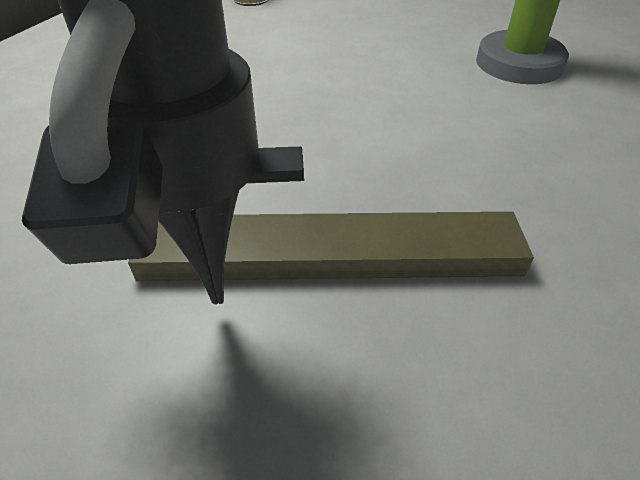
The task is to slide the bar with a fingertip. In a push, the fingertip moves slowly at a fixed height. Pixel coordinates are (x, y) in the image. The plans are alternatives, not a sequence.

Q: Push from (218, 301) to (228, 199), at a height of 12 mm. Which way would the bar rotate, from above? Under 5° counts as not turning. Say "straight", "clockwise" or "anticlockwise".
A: clockwise

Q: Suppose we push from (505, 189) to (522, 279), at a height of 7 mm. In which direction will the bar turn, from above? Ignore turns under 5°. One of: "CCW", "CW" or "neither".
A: CW

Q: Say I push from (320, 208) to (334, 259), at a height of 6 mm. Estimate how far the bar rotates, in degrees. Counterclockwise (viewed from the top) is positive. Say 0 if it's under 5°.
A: 0

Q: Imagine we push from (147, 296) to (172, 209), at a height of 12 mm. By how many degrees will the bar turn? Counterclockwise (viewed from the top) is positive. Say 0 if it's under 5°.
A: -19

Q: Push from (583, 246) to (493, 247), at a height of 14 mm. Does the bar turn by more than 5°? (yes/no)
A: no

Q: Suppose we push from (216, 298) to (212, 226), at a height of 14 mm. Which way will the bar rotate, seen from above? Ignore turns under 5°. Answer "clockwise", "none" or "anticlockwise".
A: clockwise

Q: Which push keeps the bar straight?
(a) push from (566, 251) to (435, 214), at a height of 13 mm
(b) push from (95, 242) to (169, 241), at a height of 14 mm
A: (b)
